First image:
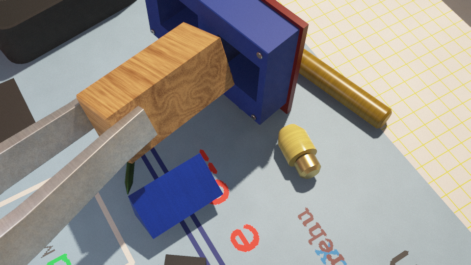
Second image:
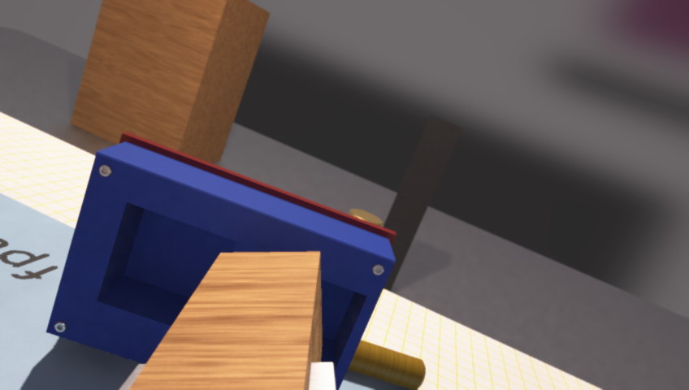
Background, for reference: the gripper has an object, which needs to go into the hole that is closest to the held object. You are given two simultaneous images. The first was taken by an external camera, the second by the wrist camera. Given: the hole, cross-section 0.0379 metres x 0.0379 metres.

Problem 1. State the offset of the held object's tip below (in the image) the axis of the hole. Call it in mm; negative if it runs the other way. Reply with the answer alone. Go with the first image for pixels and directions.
-19.3
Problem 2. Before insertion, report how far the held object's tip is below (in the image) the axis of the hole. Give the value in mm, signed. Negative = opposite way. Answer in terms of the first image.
-19.3
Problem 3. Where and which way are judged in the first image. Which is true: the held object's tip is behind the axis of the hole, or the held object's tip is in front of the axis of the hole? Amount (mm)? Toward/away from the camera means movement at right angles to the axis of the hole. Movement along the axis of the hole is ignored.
behind, 0.3 mm
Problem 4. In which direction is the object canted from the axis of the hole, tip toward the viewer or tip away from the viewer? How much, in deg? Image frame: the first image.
toward, 1 degree
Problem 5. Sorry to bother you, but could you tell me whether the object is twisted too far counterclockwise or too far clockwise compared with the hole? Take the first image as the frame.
Counterclockwise
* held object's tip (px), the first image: (210, 52)
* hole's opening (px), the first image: (237, 69)
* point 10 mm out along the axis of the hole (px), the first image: (226, 77)
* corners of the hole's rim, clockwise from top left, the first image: (217, 34), (259, 67), (256, 102), (218, 70)
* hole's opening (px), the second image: (307, 320)
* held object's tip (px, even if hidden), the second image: (273, 296)
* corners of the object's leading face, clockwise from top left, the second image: (224, 254), (317, 253), (319, 337), (230, 338)
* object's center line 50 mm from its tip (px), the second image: (249, 372)
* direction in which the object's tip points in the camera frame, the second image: [0.00, -0.23, 0.97]
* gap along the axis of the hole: 8.6 mm
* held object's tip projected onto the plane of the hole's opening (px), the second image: (275, 287)
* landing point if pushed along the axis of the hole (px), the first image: (219, 45)
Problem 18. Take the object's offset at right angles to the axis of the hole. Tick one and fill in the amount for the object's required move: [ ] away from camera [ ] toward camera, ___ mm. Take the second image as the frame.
Away from camera, 12.2 mm
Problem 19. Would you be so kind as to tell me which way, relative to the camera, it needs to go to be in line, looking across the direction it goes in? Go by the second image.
Away from the camera
